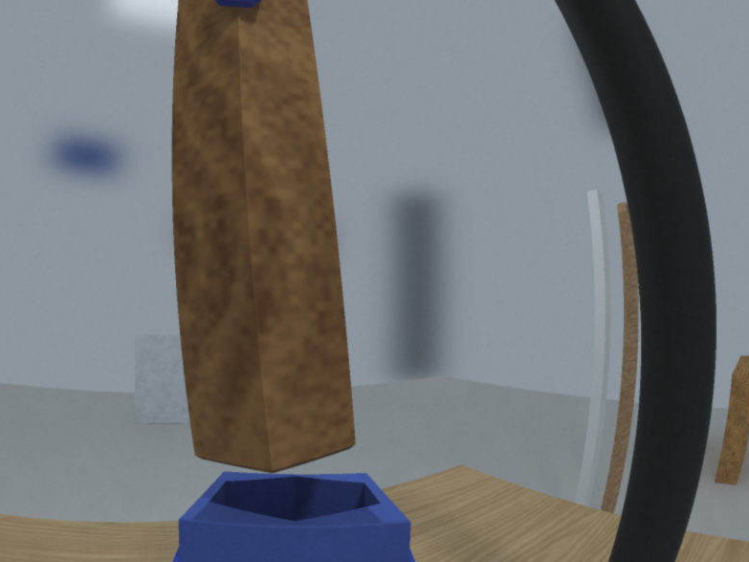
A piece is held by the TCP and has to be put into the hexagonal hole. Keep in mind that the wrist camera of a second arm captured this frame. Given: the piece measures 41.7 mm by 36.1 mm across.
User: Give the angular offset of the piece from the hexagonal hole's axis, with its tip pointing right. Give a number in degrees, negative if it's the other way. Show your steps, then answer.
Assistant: Tip at [276, 441]
50 mm back along its center line: [257, 240]
If it were straight, that would be at [280, 249]
The difference has a component of 20.8 px left
At about 3.91 px/mm, that's 20.8 / 3.91 = 5.3 mm
Its back end leans asin(5.3 / 50) = 6° that way, so its tip points right
=> 6

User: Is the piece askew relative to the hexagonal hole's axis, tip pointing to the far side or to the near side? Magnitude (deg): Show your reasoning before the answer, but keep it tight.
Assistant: If it were straight, the piece would be seen about 83° from end-on
It's seen about 70° from end-on
Its back end leans 83 - 70 = 13° to the near side, so its tip points to the far side
=> 13 degrees to the far side

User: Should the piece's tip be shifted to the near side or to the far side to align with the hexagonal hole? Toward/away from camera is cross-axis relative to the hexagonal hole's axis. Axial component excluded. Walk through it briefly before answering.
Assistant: Tip at [276, 441], hexagonal hole at [294, 494]
Gap along the axis ≈ 15.5 mm
Pushed straight in, it lands at [276, 500]
Its miss has a component of 7.0 px to the near side
Scale that way ≈ 0.98 px/mm
Offset = 7.0 / 0.98 = 7.1 mm
=> far side
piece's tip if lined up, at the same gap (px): [295, 438]
